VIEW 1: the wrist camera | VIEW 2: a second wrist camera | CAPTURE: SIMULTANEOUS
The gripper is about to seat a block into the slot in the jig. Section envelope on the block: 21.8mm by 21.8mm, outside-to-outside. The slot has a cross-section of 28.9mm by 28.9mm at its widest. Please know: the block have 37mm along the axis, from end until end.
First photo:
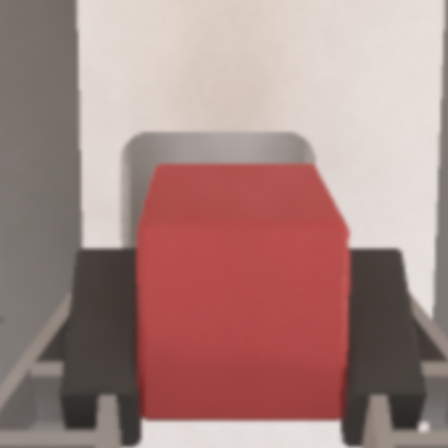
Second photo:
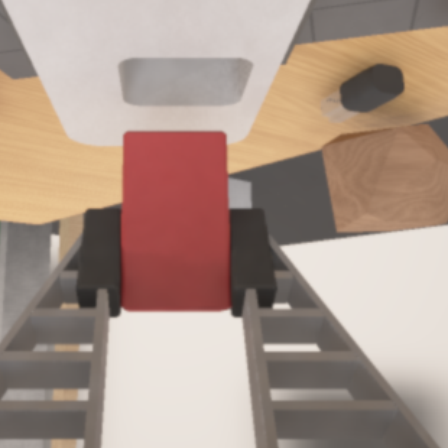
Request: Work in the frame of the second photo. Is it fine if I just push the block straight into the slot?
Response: Yes. It's lined up and straight, so guide it straight in.
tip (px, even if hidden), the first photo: (235, 241)
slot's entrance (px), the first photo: (217, 227)
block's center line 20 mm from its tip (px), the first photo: (239, 281)
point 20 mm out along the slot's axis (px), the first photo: (218, 262)
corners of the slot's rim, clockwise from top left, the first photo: (118, 131), (317, 131), (313, 321), (121, 321)
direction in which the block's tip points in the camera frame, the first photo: [0.00, -0.19, 0.98]
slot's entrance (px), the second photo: (183, 84)
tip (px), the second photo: (173, 144)
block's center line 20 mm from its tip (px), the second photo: (174, 233)
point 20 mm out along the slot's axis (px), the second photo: (184, 168)
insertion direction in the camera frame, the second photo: [0.00, -0.97, 0.24]
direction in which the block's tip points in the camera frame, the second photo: [0.00, -0.97, 0.24]
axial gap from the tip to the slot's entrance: 14.1 mm
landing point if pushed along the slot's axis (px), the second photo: (173, 86)
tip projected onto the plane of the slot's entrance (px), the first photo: (233, 219)
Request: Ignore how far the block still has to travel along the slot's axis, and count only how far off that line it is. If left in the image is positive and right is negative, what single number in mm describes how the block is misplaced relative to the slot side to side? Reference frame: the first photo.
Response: -2.3 mm
